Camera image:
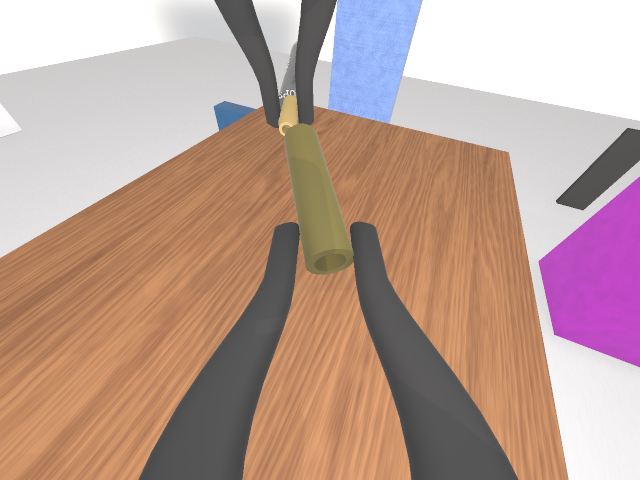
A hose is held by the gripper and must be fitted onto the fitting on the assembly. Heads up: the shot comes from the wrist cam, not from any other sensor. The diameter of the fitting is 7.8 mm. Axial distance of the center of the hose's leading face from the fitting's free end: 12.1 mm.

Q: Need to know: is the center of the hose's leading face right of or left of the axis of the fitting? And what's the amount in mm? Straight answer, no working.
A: Right, 5.9 mm

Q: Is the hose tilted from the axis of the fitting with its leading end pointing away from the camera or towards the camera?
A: Towards

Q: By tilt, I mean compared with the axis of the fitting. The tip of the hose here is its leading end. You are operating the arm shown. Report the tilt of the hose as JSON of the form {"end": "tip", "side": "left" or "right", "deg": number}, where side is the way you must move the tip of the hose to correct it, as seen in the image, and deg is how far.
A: {"end": "tip", "side": "right", "deg": 12}

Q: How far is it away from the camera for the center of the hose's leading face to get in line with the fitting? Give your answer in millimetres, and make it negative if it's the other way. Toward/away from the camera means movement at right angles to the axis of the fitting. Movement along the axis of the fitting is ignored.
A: 4.0

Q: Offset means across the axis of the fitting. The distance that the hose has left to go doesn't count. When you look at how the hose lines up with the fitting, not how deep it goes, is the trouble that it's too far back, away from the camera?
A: No

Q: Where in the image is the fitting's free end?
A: (286, 129)

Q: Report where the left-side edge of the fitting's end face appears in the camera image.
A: (279, 127)

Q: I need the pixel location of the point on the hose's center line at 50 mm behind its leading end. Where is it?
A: (328, 256)

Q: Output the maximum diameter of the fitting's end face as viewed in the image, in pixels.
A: 16 px

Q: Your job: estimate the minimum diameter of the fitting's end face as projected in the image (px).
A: 14 px

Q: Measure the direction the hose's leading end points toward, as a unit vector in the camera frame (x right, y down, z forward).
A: [-0.18, -0.81, 0.56]

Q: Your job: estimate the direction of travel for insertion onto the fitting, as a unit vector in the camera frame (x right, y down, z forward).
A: [0.01, -0.78, 0.63]

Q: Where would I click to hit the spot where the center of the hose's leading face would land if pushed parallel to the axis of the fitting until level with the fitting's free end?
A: (302, 123)
